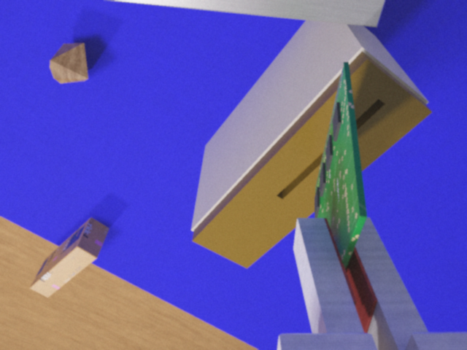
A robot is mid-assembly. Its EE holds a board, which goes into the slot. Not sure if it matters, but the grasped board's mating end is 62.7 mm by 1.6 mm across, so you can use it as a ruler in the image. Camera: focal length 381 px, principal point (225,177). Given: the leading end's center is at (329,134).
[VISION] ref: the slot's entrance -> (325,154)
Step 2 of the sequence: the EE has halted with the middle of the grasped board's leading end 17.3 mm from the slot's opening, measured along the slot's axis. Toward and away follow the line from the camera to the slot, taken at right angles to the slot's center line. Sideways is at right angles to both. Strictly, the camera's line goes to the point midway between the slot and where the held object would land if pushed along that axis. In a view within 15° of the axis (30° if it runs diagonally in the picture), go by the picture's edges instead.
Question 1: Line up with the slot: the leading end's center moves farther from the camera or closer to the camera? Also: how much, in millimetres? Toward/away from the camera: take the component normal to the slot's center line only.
Farther, 21 mm
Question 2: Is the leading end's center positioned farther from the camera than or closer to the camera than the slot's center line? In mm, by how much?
Closer, 21 mm
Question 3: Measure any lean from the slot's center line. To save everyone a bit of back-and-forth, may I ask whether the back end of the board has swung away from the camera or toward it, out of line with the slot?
Away
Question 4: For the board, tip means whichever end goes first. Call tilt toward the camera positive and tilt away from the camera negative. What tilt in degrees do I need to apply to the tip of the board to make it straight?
-7°
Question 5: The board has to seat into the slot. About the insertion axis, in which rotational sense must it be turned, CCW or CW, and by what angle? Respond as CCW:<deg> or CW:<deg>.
CW:35
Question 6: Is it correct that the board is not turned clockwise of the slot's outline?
Yes
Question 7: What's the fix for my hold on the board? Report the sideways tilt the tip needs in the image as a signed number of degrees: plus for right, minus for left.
-9°
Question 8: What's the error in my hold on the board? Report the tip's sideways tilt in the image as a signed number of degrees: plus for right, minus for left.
9°
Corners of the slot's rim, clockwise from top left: (276,195), (378,98), (385,104), (282,199)
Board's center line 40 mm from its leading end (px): (333,218)
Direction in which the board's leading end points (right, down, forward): [0.15, -0.73, 0.66]
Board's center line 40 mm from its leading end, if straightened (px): (350,203)
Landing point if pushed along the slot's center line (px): (322,113)
